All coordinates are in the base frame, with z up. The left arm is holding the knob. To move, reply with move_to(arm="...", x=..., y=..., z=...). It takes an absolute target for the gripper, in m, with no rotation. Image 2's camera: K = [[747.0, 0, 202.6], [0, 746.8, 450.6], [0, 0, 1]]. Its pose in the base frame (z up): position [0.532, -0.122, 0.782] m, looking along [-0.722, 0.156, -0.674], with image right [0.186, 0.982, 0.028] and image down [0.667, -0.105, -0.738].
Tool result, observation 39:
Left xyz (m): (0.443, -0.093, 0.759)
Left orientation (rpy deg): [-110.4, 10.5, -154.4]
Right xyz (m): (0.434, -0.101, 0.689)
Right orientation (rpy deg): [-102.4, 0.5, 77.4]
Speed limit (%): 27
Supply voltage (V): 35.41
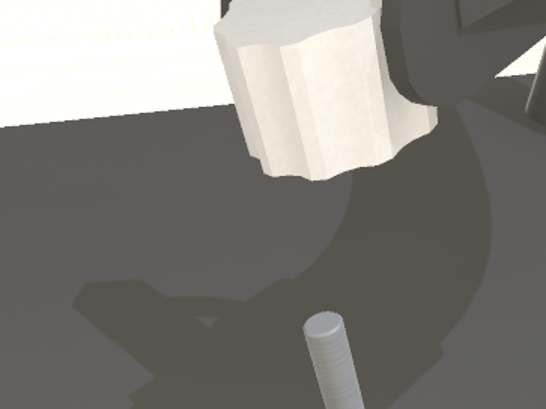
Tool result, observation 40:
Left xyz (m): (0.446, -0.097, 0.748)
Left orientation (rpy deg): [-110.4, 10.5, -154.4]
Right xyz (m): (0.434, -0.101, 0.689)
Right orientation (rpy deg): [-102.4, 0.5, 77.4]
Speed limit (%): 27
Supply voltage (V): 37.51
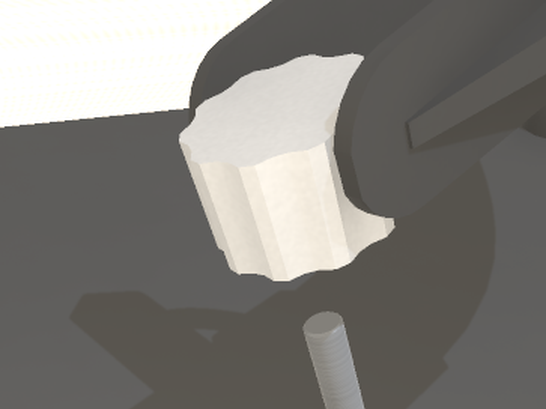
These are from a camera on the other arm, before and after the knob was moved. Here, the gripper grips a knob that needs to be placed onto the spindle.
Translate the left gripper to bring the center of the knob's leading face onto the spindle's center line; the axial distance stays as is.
move_to(arm="left", x=0.439, y=-0.097, z=0.748)

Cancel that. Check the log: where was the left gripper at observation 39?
(0.443, -0.093, 0.759)
